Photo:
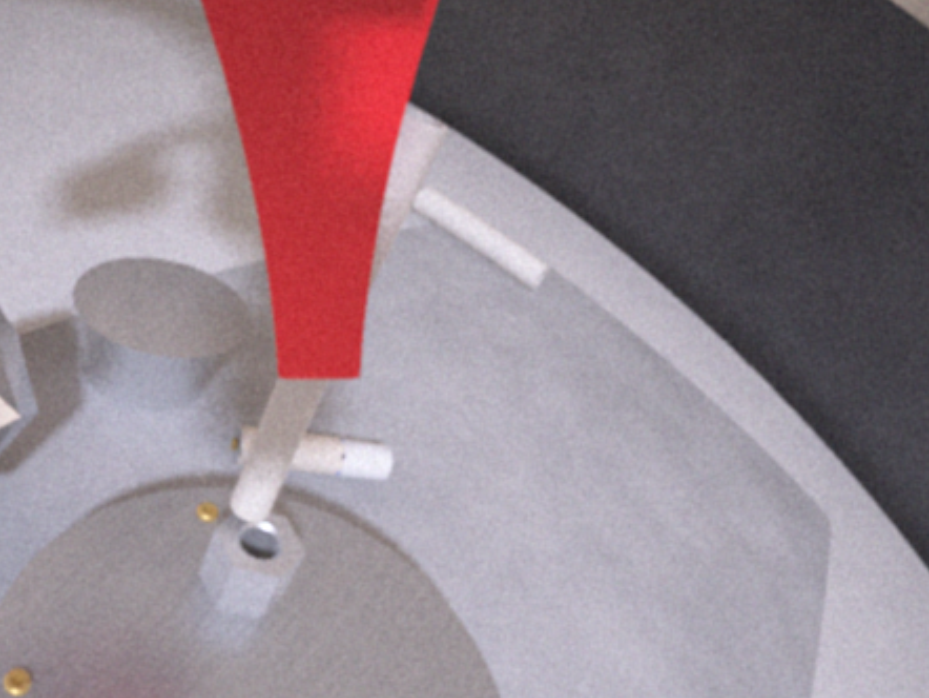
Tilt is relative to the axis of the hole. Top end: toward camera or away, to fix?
toward
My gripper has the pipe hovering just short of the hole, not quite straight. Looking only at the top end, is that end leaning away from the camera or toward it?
Away from the camera.
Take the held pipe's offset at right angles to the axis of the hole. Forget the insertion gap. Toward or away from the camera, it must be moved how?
Toward the camera
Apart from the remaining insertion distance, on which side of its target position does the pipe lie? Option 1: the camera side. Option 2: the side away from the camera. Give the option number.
2
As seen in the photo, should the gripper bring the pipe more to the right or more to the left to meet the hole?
It should bring it more to the right.
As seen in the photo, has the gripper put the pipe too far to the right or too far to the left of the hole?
It has put it too far to the left.
